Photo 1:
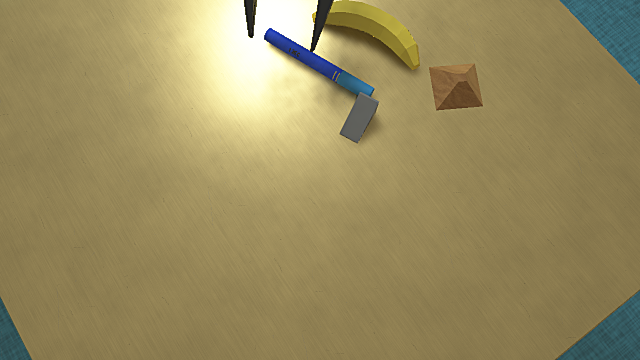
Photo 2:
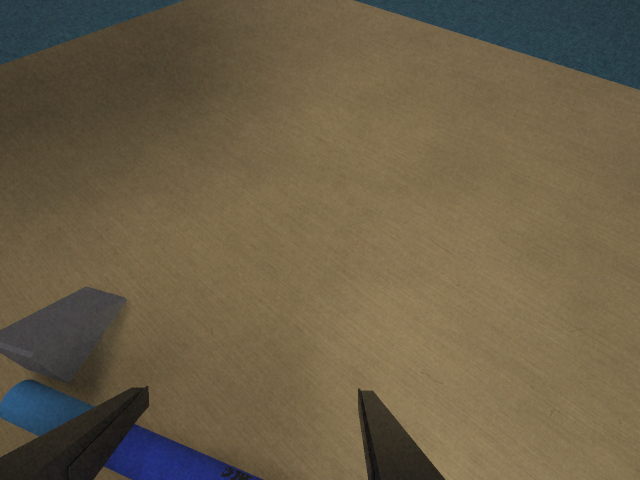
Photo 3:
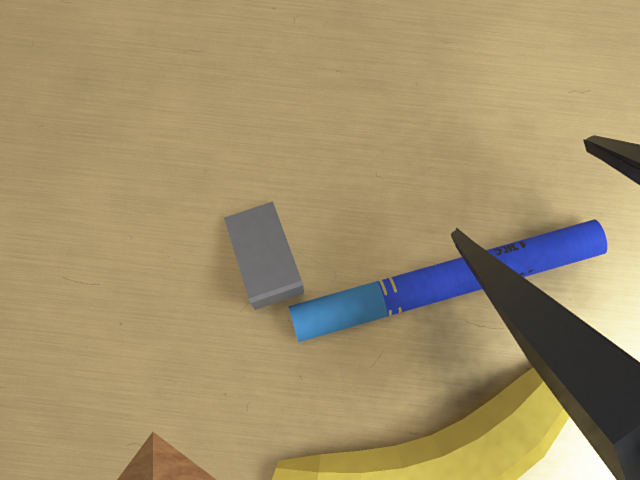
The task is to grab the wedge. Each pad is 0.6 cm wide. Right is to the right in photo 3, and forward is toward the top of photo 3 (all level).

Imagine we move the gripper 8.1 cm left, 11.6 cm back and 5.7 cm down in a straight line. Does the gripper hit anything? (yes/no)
yes
